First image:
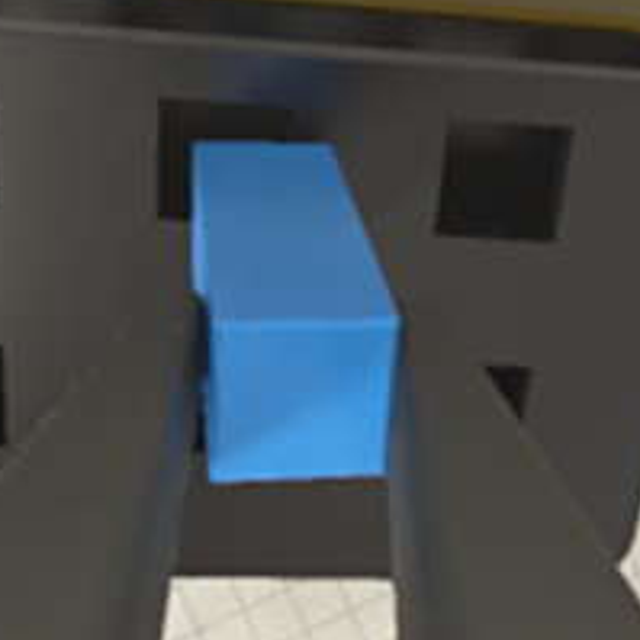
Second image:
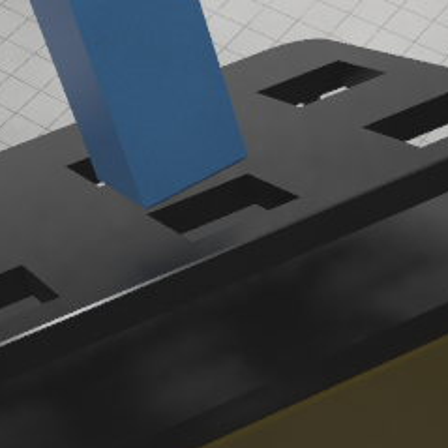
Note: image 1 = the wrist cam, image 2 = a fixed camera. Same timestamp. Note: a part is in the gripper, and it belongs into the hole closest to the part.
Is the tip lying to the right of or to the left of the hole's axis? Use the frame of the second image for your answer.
Left
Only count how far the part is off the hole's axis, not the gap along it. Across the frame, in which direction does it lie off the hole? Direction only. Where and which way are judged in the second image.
left
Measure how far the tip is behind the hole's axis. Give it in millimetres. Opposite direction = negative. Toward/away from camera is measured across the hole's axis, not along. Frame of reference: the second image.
0.8
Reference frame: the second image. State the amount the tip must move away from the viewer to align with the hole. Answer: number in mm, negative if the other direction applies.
-0.8
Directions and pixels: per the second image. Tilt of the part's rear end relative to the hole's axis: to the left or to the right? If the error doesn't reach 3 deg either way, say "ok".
Left
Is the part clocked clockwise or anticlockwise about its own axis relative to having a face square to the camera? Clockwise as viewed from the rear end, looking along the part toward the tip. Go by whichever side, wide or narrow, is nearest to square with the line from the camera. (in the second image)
Anticlockwise
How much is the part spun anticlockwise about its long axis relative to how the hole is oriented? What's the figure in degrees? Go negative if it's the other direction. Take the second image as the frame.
1
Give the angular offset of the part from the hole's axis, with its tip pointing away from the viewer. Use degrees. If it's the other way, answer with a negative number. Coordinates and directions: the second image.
4
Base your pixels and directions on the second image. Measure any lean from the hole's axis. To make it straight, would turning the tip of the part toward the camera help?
Yes
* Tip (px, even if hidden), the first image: (260, 204)
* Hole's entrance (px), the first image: (223, 164)
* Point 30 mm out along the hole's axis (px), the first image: (216, 240)
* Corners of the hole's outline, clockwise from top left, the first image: (157, 96), (294, 106), (285, 227), (155, 220)
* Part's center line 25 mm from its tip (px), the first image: (273, 265)
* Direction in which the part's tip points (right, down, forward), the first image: [-0.21, -0.41, 0.89]
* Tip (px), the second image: (172, 171)
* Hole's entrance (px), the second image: (221, 206)
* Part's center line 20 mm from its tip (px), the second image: (137, 72)
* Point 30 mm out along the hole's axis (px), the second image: (181, 51)
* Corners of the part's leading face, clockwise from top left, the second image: (104, 182), (194, 136), (243, 159), (148, 209)
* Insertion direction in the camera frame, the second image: [0.25, 0.84, 0.48]
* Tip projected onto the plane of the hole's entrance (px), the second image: (184, 214)
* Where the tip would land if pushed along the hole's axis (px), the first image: (261, 184)
